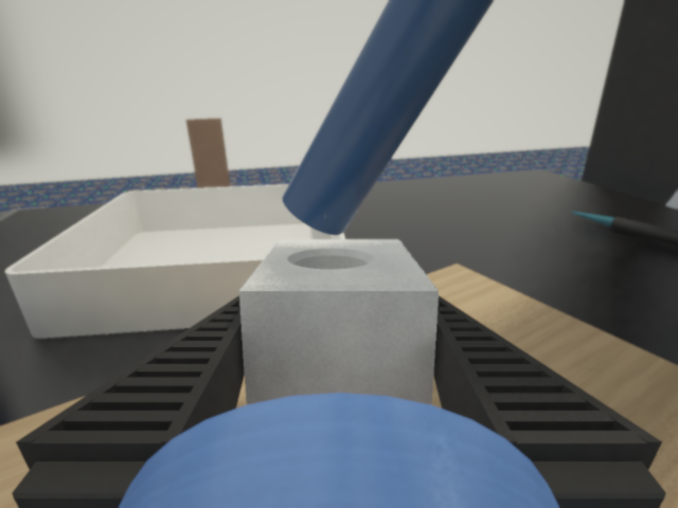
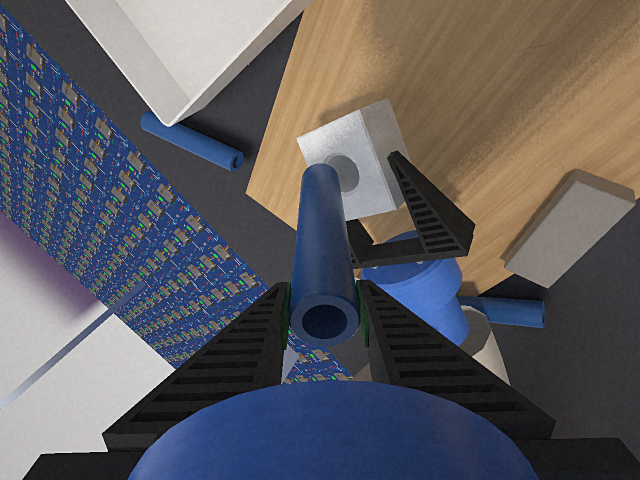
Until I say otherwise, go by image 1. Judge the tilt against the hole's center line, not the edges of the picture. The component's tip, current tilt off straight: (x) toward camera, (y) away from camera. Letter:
y
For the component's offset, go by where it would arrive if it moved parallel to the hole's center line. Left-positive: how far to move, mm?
-5.0 mm
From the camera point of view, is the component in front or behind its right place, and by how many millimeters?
Behind, 2.3 mm
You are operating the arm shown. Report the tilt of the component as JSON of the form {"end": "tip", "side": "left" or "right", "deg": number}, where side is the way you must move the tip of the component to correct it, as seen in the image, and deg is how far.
{"end": "tip", "side": "right", "deg": 29.5}
